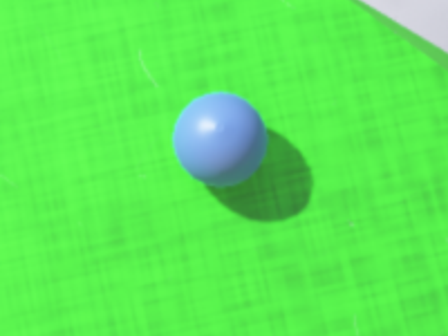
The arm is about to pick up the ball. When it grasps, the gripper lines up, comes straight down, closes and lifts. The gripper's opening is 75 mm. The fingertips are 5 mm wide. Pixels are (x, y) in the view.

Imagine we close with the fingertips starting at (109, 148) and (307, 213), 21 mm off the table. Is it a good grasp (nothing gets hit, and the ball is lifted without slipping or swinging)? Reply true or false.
false
